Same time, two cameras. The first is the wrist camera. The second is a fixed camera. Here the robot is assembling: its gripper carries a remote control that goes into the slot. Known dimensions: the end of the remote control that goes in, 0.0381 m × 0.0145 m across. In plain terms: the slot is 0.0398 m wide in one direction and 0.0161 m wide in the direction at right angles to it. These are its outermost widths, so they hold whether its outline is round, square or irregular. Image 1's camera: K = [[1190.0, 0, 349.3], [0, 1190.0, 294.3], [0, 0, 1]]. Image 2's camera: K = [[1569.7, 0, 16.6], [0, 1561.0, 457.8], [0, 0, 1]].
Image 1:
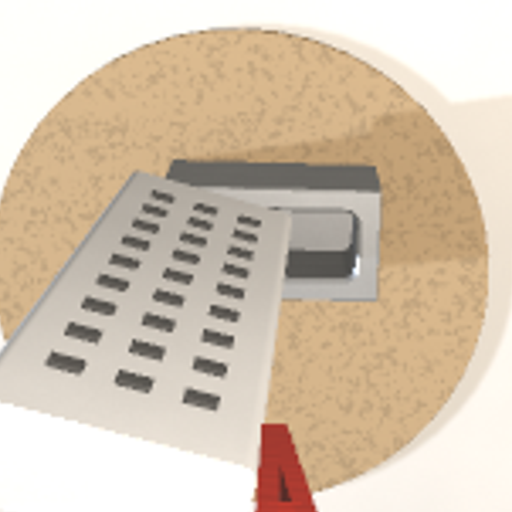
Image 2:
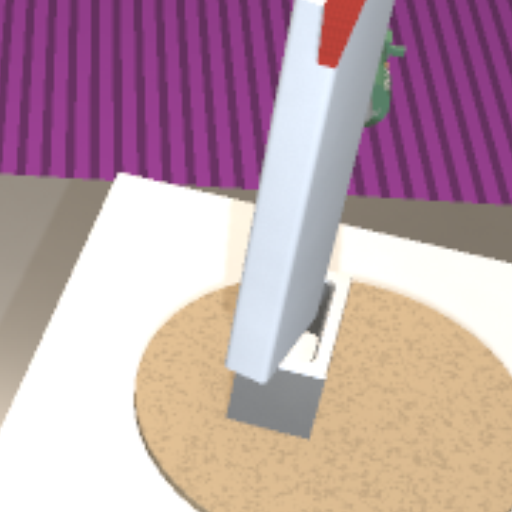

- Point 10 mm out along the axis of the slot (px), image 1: (270, 257)
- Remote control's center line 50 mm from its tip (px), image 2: (298, 214)
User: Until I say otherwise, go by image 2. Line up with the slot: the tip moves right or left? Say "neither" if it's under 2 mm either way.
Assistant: Right
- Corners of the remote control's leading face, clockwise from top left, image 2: (277, 294), (319, 312), (264, 385), (222, 365)
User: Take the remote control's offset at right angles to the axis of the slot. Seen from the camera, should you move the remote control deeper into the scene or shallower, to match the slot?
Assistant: Deeper
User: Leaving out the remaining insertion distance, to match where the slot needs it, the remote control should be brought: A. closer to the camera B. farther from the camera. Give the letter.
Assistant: B
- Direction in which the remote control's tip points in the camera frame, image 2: [-0.03, 0.65, 0.76]
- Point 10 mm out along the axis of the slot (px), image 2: (303, 291)
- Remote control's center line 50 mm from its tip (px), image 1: (178, 289)
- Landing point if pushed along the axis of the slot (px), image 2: (270, 341)
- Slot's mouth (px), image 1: (271, 245)
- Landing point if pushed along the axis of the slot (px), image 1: (205, 220)
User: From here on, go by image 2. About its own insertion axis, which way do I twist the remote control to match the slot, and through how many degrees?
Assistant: Counterclockwise, through 15 degrees.
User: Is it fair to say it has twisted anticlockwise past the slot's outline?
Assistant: No
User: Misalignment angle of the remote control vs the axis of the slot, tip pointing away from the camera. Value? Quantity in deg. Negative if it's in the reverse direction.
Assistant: 2
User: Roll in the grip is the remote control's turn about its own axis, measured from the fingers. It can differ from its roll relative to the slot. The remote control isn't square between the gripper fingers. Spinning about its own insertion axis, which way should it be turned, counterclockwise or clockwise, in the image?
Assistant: counterclockwise
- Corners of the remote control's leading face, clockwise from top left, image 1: (131, 168), (293, 215), (277, 272), (117, 228)
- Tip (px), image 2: (271, 338)
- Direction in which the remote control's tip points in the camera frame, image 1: [-0.01, -0.32, 0.95]
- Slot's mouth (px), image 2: (297, 315)
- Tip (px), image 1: (205, 221)
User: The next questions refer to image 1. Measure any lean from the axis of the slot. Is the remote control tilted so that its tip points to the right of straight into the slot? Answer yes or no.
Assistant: yes
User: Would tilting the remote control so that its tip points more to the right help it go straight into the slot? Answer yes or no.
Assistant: no
